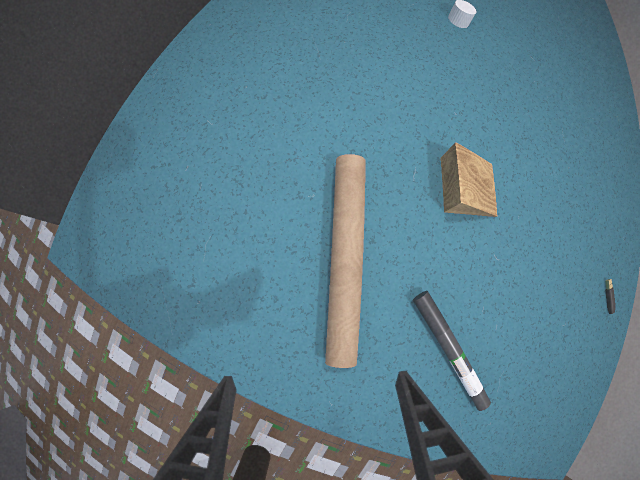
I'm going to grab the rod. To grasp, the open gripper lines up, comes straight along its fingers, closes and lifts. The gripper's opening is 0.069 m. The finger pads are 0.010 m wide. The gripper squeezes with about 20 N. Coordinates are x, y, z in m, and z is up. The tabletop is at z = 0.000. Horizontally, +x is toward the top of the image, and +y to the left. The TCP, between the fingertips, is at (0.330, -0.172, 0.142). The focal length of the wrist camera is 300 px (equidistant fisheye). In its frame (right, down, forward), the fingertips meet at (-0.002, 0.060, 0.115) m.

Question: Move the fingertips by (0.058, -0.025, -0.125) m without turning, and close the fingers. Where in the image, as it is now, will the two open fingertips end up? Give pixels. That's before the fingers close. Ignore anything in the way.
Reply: (303, 264) and (385, 261)

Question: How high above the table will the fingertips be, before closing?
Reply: 0.017 m

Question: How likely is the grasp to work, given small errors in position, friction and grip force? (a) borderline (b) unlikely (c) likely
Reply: c

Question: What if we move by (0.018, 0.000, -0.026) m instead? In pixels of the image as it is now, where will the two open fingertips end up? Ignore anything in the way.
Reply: (246, 332) and (383, 329)

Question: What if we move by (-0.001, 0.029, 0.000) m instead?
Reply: (173, 378) and (329, 384)

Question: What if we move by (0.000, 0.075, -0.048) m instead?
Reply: (142, 345) and (244, 352)

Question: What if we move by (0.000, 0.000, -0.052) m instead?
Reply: (256, 355) and (373, 352)
